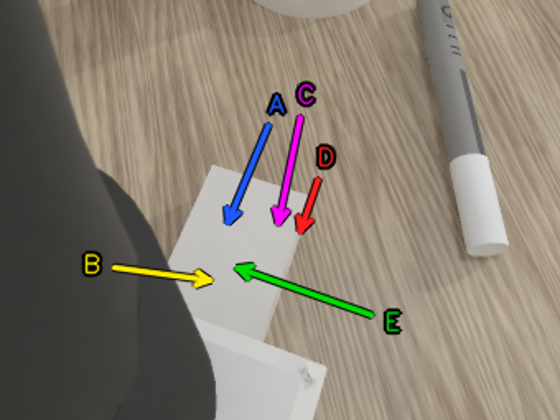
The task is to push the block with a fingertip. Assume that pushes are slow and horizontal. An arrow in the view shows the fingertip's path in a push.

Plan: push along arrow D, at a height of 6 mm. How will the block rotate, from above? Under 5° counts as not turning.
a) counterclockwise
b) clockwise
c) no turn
b
